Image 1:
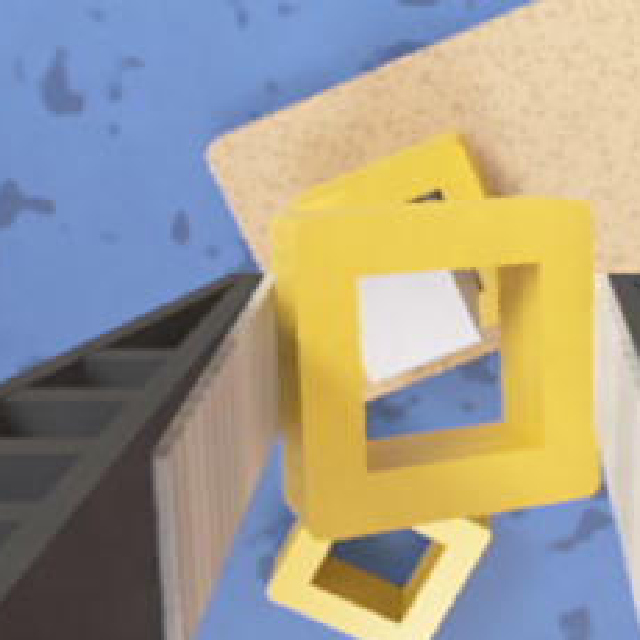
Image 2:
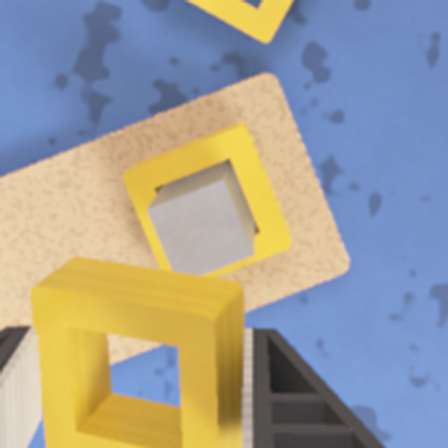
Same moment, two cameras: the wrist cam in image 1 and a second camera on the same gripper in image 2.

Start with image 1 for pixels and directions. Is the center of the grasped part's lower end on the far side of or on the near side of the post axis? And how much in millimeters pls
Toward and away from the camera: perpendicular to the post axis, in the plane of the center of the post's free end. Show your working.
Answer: Image 1: leading end at [418, 346], post at [402, 311]
Image 2: leading end at [159, 352], post at [200, 232]
Let g be the gap along the axis, d the offset away from image 1's camera, and s the offset to the right in image 1
s ≈ 2.1 mm
In image 1 it looks 3.2 mm out along the axis: 0.35 g + 0.94 d - 0.02 s = 3.2
In image 2 it looks 18.6 mm out along the axis: 0.23 g - 0.96 d + 0.16 s = 18.6
Solving: g = 36.7 mm, d = -10.2 mm
So: 10.2 mm to the near side
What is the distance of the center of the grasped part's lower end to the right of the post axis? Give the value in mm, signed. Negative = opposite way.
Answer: +2.1
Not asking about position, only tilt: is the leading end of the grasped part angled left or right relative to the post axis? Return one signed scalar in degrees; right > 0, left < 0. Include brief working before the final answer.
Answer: Leading end at [418, 346]
10 mm back along its center line: [453, 364]
If it were straight, that would be at [414, 388]
The difference has a component of 36.6 px right
At about 11.24 px/mm, that's 36.6 / 11.24 = 3.3 mm
Its rear end leans asin(3.3 / 10) = 19° that way, so its leading end points left
So: -19
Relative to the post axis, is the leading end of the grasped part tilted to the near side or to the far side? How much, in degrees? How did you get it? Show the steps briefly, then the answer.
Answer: Leading end at [418, 346]
10 mm back along its center line: [453, 364]
If it were straight, that would be at [414, 388]
The difference has a component of 24.5 px to the near side
At about 10.41 px/mm, that's 24.5 / 10.41 = 2.4 mm
Its rear end leans asin(2.4 / 10) = 14° that way, so its leading end points to the far side
So: 14 degrees to the far side
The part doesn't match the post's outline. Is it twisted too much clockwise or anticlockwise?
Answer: clockwise
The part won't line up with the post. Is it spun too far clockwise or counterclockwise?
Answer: It's spun 23° too far clockwise.
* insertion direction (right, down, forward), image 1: [-0.02, -0.27, 0.96]
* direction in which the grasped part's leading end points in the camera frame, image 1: [-0.37, -0.06, 0.93]
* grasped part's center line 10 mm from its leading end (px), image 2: [125, 389]
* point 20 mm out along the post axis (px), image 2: [192, 259]
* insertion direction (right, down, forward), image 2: [-0.01, -0.11, 0.99]
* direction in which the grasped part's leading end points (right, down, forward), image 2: [0.35, -0.28, 0.89]
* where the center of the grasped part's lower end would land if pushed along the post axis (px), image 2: [181, 284]
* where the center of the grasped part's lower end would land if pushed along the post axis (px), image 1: [428, 237]
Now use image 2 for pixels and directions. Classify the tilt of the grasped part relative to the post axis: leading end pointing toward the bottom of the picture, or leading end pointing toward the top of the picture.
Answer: up
